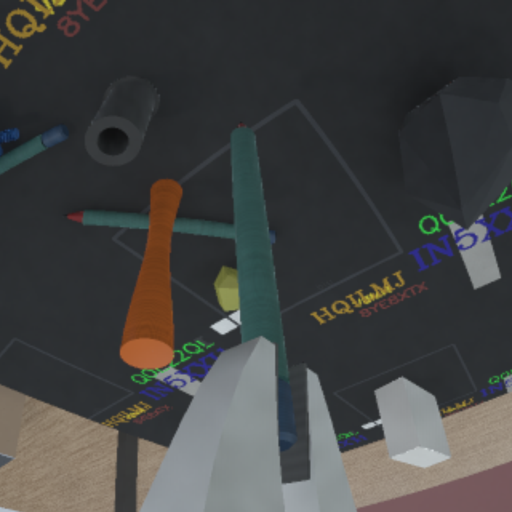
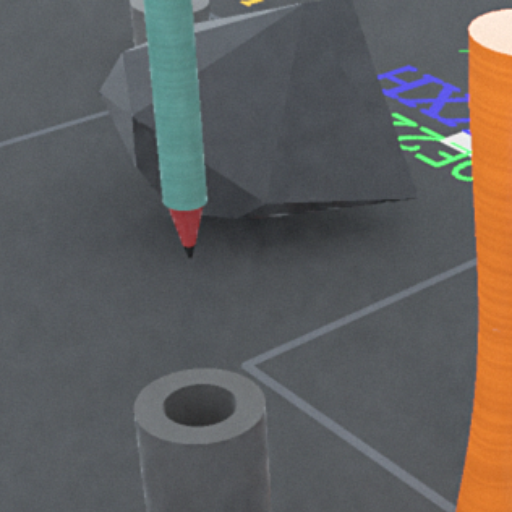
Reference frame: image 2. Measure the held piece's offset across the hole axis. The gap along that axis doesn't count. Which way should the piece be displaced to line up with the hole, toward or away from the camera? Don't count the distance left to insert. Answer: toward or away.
toward
